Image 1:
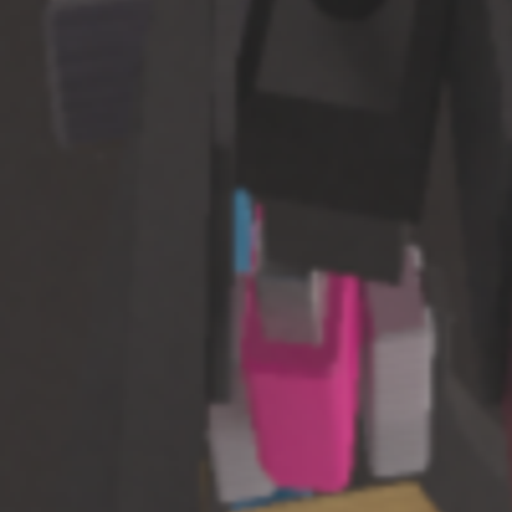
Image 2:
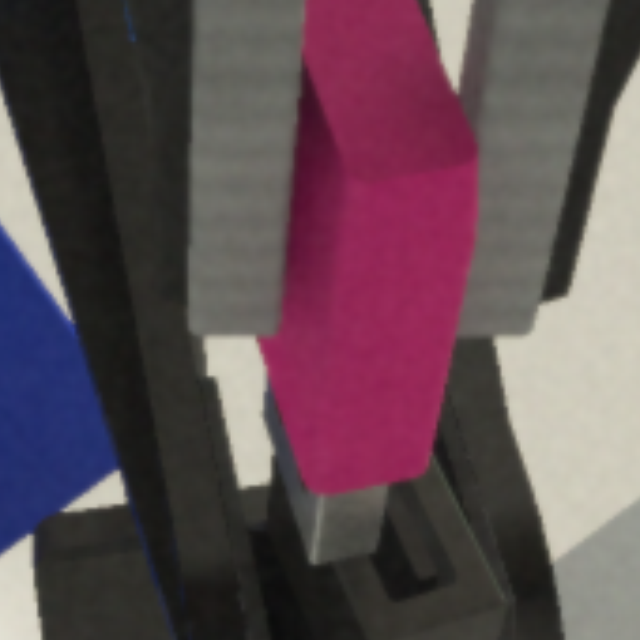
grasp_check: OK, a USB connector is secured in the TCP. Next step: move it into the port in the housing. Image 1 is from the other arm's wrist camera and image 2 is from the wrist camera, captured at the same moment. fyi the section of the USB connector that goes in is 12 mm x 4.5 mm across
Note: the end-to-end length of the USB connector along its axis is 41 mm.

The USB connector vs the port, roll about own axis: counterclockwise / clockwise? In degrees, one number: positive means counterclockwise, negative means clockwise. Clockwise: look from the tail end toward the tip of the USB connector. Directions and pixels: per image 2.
-6
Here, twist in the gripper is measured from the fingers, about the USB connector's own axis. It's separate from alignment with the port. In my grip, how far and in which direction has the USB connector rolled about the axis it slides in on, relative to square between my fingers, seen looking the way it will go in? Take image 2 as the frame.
14° counterclockwise
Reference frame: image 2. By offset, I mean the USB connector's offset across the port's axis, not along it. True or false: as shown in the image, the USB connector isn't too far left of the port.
False
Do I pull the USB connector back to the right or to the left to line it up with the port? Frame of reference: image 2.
right
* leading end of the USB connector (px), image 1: (292, 198)
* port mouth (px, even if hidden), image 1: (354, 160)
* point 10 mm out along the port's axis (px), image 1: (356, 218)
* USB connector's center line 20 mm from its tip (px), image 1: (304, 305)
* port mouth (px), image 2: (388, 515)
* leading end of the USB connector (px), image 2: (318, 482)
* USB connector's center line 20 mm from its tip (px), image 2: (342, 305)
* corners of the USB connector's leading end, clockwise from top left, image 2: (260, 414), (324, 401), (377, 553), (310, 567)
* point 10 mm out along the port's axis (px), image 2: (402, 434)
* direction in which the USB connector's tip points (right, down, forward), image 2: [-0.02, 0.58, 0.82]
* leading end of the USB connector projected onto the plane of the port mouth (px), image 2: (315, 503)
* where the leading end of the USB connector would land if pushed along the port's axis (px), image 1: (291, 182)
